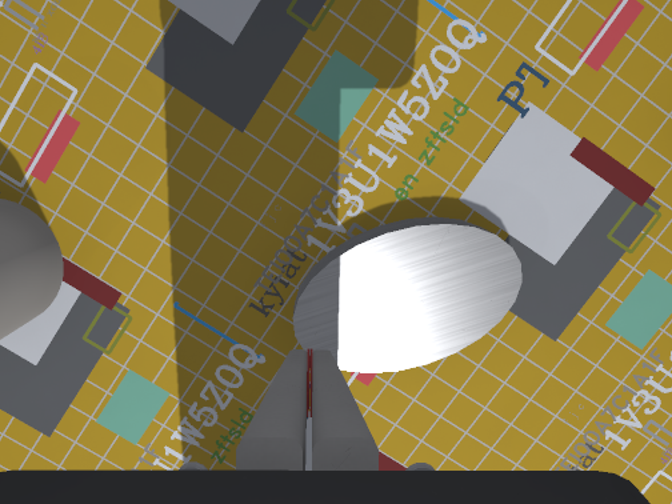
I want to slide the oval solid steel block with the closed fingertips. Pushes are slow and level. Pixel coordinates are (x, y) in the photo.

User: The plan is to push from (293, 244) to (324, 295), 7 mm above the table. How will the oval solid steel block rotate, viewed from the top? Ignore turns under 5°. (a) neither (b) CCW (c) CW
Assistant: b
